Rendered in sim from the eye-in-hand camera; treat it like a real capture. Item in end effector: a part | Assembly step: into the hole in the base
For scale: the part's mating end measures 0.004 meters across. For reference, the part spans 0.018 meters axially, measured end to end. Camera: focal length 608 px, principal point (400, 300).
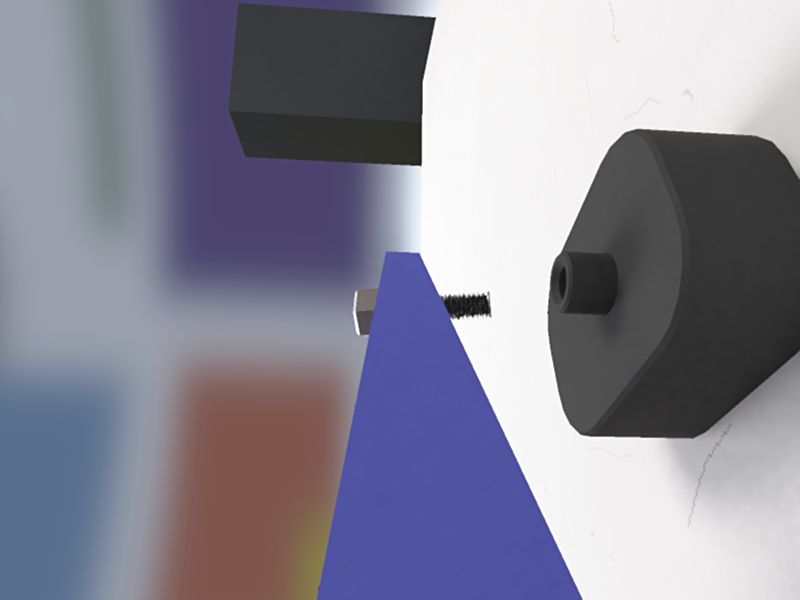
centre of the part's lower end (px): (490, 304)
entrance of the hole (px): (558, 282)
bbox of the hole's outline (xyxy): [553, 265, 564, 299]
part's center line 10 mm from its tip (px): (417, 309)
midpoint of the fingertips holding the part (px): (398, 289)
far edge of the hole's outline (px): (553, 282)
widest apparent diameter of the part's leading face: 30 px
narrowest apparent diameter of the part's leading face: 1 px
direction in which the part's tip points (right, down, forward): [0.98, -0.07, -0.16]
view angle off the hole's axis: 71.1°
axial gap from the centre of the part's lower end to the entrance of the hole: 11.1 mm
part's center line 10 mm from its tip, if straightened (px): (416, 301)
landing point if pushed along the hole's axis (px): (571, 307)
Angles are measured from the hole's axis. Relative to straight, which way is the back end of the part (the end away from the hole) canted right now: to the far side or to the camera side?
Far side
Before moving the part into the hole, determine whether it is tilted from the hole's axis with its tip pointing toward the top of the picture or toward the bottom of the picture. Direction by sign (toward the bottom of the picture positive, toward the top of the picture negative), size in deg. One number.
-6.6
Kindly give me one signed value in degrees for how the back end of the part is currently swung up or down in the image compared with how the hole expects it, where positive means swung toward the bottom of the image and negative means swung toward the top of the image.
+6.6°
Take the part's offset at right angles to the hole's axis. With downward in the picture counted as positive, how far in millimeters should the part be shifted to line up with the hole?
-3.4 mm
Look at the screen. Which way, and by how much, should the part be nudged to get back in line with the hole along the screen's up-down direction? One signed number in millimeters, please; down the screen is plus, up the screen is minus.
-3.4 mm
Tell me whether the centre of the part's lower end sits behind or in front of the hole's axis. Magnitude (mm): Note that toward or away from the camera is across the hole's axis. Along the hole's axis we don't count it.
5.6 mm in front
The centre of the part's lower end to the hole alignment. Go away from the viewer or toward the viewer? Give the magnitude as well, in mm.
5.6 mm away
